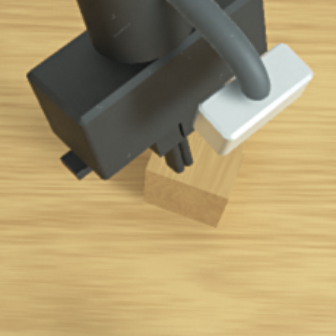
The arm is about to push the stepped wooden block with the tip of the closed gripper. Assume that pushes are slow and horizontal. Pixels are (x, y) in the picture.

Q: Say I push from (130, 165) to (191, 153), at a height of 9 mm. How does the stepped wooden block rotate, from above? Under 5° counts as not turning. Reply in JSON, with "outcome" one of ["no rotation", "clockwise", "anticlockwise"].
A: {"outcome": "clockwise"}
